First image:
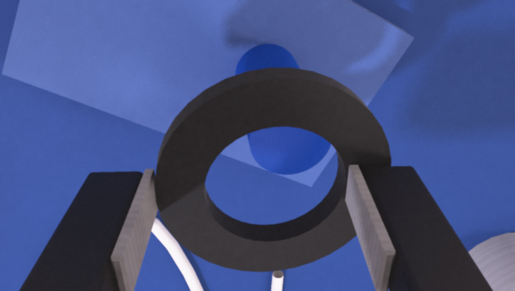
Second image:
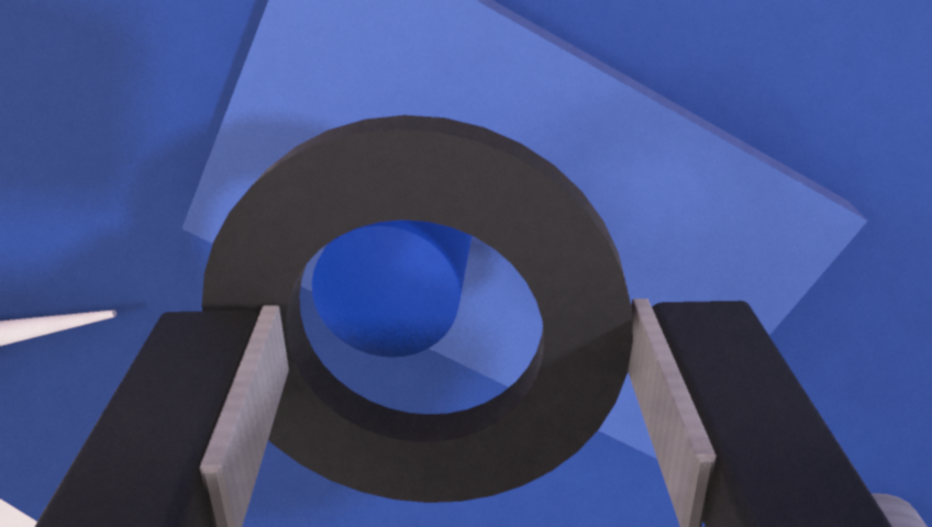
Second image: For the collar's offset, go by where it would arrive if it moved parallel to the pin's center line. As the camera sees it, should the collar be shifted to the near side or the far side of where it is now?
the far side

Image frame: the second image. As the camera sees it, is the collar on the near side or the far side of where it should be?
the near side

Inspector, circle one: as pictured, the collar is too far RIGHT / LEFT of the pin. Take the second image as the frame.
Right

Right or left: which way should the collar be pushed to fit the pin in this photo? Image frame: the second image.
It should be pushed to the left.

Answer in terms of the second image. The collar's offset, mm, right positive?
5.4 mm
